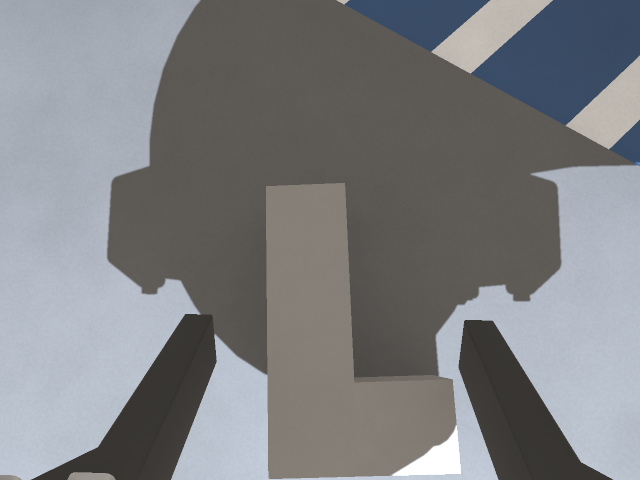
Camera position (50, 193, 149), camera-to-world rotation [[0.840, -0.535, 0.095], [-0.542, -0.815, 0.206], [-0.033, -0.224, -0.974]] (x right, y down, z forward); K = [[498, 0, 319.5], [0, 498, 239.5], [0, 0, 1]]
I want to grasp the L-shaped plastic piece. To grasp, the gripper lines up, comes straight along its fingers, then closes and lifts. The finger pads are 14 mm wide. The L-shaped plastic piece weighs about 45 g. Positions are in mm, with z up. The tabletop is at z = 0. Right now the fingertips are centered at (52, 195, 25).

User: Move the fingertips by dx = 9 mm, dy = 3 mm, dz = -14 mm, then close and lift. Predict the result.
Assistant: It's held firmly, and lifts cleanly.
